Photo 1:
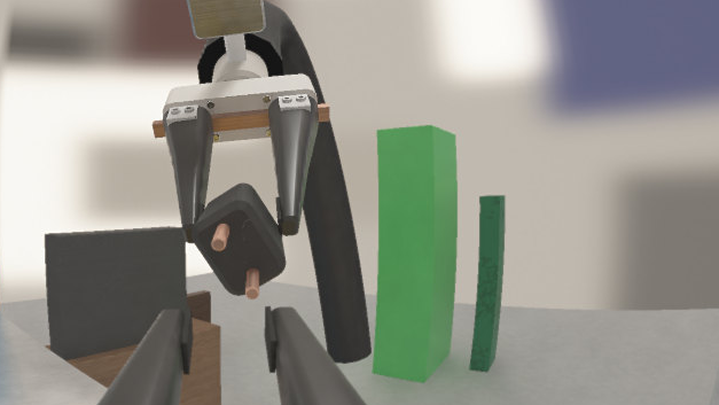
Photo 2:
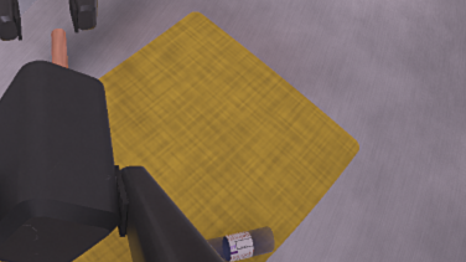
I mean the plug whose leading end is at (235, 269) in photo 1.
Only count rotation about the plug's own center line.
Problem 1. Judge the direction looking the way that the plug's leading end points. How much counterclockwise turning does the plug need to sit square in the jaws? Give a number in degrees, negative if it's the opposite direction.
27.5

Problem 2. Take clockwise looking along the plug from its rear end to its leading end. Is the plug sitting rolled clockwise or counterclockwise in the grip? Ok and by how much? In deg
Clockwise, 27.5 degrees

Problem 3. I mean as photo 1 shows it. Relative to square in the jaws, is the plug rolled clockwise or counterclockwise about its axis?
Counterclockwise
